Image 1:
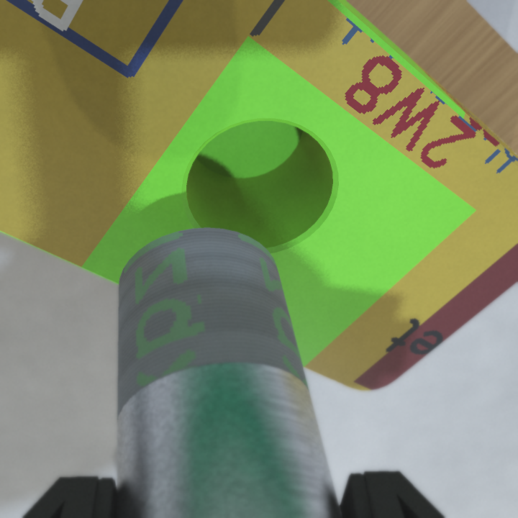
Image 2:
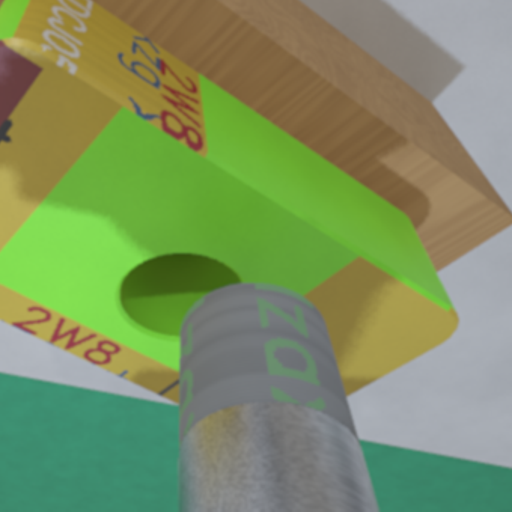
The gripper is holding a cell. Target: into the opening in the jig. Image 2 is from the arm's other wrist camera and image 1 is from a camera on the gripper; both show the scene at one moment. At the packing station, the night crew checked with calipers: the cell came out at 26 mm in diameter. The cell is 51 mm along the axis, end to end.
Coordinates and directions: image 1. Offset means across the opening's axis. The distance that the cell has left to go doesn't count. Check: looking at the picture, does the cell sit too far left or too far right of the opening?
Too far left
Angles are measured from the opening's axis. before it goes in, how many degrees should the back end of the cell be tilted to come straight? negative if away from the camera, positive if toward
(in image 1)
+7.4°
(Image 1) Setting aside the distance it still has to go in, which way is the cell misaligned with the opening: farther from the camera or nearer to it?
Farther
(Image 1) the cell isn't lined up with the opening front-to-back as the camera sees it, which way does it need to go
forward, toward the camera
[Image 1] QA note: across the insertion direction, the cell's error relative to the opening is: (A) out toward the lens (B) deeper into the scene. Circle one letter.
B
